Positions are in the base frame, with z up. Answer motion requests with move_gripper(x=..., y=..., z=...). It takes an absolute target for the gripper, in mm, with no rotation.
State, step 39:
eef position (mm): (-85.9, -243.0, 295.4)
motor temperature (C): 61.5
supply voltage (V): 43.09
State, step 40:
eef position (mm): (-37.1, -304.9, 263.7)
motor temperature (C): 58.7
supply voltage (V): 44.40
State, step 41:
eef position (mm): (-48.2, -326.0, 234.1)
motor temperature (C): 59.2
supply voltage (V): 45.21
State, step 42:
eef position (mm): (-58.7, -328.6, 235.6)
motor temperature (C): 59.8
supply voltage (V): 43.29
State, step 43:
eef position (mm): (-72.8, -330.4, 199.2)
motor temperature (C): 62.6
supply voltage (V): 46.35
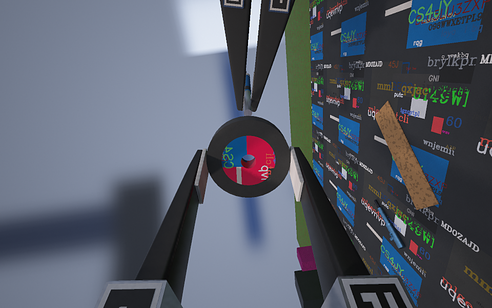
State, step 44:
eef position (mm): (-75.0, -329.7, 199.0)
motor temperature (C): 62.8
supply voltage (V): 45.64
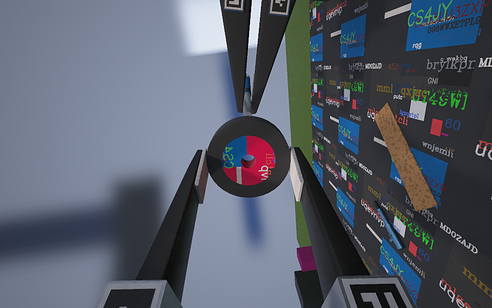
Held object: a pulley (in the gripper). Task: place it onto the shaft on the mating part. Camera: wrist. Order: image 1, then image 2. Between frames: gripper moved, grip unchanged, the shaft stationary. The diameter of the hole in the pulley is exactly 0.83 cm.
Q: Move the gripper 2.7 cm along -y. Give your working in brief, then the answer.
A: Now at (-75.0, -329.7, 199.0)
Move by (0.0, -27.0, 0.0)
x: -75.0 + 0.0 = -75.0
y: -329.7 - 27.0 = -356.7
z: 199.0 + 0.0 = 199.0
Final answer: move_gripper(x=-75.0, y=-356.7, z=199.0)
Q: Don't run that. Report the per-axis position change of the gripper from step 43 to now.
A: (-2.2, 0.7, -0.2)
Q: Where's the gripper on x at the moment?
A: -75.0
